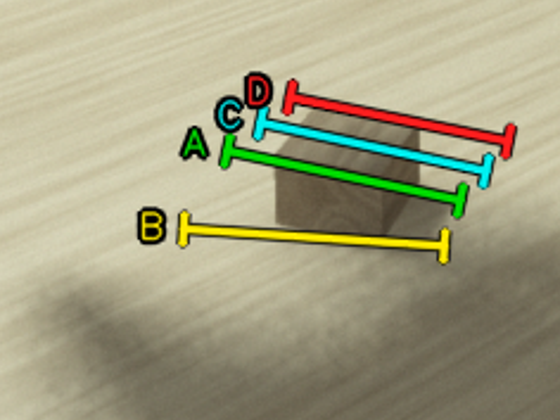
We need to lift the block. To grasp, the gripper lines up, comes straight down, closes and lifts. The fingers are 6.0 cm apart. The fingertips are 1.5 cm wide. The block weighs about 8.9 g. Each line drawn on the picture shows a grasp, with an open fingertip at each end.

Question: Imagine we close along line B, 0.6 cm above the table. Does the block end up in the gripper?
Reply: No
